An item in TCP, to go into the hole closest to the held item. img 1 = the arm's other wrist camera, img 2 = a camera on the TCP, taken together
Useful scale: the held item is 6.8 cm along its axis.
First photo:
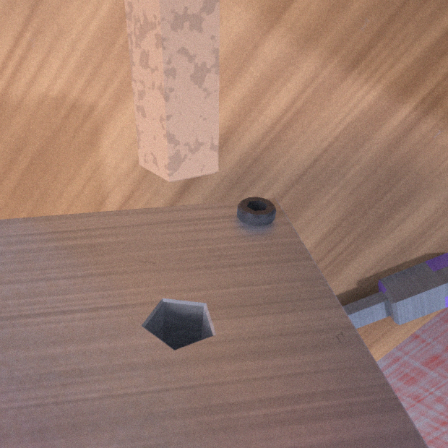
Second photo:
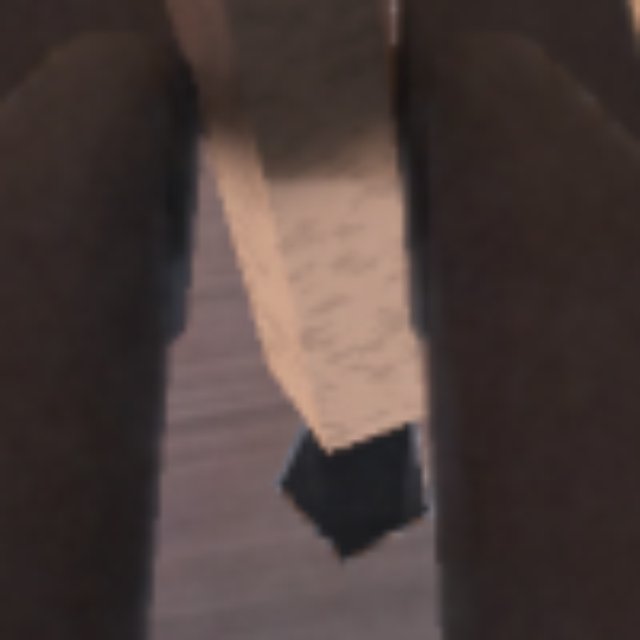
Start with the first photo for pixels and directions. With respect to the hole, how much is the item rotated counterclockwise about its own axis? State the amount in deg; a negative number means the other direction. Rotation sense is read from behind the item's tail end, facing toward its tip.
-8
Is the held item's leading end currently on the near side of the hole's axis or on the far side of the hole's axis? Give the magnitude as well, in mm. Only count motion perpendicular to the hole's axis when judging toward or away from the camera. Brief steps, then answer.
Tip at [181, 164], hole at [180, 321]
Gap along the axis ≈ 22.4 mm
Pushed straight in, it lands at [176, 318]
Its miss has a component of 3.0 px to the far side
Scale that way ≈ 5.34 px/mm
Offset = 3.0 / 5.34 = 0.6 mm
=> far side, 0.6 mm
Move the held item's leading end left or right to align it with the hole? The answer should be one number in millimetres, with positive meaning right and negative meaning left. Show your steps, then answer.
Tip at [181, 164], hole at [180, 321]
Gap along the axis ≈ 22.4 mm
Pushed straight in, it lands at [176, 318]
Its miss has a component of 3.2 px left
Scale that way ≈ 7.62 px/mm
Offset = 3.2 / 7.62 = 0.4 mm
=> 0.4
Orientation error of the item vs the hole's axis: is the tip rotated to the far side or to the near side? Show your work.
If it were straight, the item would be seen about 62° from end-on
It's seen about 65° from end-on
Its tail end leans 65 - 62 = 3° to the far side, so its tip points to the near side
=> near side
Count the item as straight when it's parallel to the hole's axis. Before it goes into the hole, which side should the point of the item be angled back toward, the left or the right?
It should be angled back toward the left.
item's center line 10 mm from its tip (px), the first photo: [178, 65]
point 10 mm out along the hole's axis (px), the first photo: [182, 261]
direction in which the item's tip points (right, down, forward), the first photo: [0.06, 0.79, 0.60]
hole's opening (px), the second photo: [357, 471]
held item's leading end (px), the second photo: [353, 365]
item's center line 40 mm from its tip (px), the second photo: [297, 53]
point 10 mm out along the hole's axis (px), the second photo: [359, 432]
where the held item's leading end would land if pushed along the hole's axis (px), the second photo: [350, 461]
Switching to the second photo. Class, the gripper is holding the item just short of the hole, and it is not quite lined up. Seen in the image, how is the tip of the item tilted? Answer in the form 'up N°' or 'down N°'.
down 2°
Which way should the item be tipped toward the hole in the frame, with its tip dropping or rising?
rising
